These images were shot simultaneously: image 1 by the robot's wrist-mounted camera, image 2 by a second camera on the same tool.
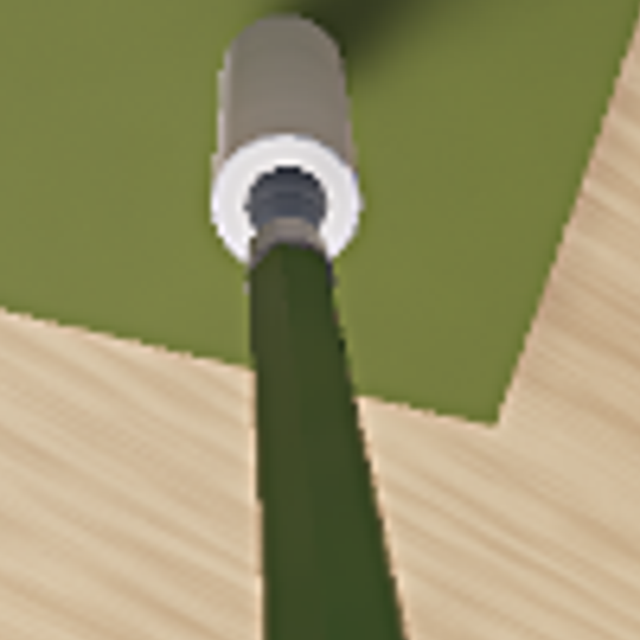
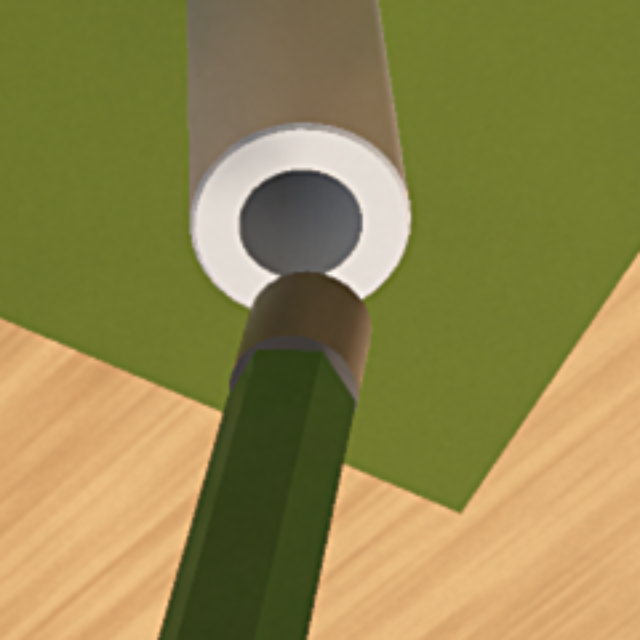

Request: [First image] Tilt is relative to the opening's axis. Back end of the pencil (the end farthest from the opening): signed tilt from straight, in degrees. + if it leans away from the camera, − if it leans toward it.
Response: -9.5°
